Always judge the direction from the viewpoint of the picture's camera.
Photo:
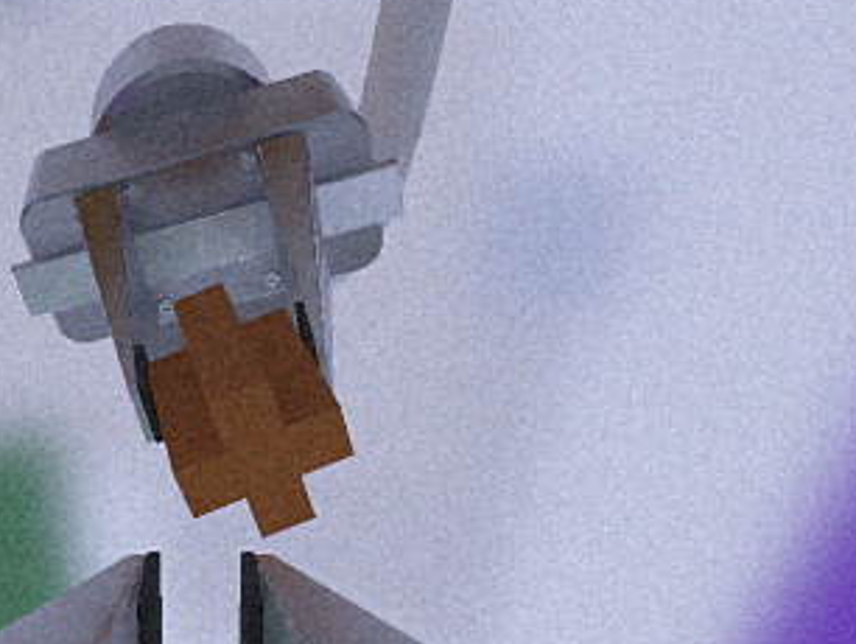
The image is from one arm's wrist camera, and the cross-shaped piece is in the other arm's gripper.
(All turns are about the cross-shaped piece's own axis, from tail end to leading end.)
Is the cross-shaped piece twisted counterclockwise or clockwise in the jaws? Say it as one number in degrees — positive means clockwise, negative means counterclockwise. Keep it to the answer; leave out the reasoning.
-6
